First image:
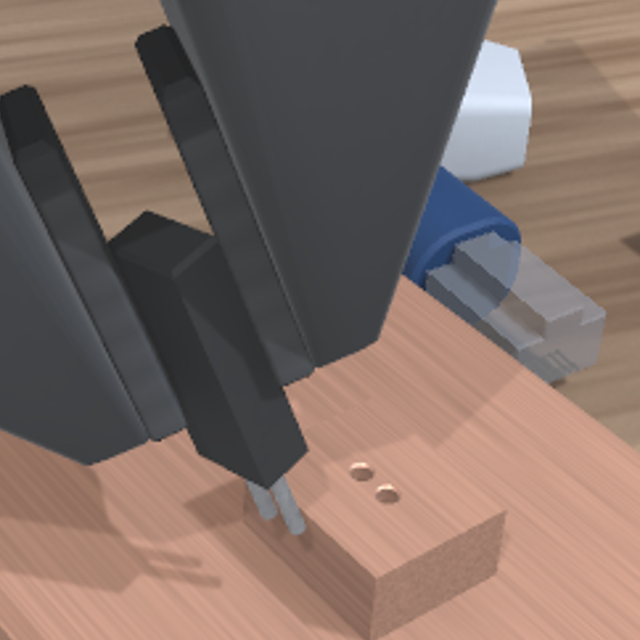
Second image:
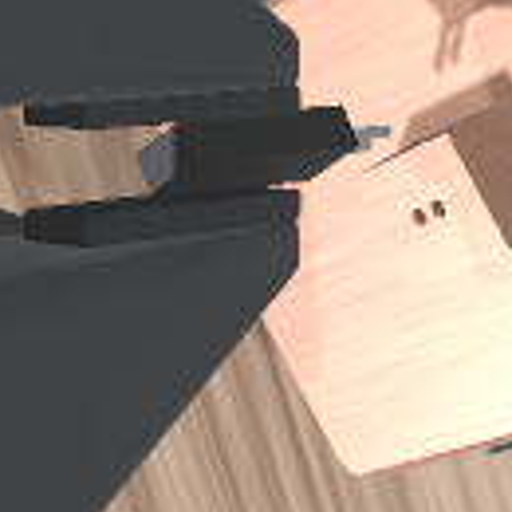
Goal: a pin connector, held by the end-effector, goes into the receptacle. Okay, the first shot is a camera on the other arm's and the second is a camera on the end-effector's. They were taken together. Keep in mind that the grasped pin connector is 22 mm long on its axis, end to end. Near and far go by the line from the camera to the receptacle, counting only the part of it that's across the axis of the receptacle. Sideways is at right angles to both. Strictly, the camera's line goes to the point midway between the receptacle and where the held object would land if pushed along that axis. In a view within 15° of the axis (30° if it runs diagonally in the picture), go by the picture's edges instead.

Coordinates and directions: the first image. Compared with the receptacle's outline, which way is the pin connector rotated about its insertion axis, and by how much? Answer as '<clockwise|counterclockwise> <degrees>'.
counterclockwise 8
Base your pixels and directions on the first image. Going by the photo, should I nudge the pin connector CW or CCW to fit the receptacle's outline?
Nudge it 8° CW.
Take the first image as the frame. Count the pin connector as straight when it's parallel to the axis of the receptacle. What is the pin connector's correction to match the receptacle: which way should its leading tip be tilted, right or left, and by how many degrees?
Left, 19 degrees
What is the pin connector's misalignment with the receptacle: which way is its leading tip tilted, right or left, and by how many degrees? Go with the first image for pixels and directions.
Right, 19 degrees
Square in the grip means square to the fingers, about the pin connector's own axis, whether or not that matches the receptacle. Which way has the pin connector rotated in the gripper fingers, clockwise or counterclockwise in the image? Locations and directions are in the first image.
Counterclockwise
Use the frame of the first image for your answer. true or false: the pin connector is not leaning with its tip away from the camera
false
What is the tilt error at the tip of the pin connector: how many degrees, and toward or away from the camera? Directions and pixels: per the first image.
3° away from the camera
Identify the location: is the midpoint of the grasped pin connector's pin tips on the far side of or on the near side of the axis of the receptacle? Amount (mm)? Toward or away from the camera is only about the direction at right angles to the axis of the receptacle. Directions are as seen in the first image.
near side, 5 mm
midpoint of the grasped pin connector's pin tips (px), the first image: (283, 521)
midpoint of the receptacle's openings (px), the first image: (374, 483)
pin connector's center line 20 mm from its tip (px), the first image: (171, 269)
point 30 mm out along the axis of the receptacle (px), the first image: (417, 55)
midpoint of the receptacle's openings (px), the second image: (428, 213)
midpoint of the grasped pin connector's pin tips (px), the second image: (377, 138)
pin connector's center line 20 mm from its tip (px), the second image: (188, 156)
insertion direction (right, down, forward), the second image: [0.59, -0.33, 0.74]
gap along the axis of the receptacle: 1 mm
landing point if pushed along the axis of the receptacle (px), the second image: (384, 134)
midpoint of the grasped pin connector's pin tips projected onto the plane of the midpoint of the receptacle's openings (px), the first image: (283, 530)
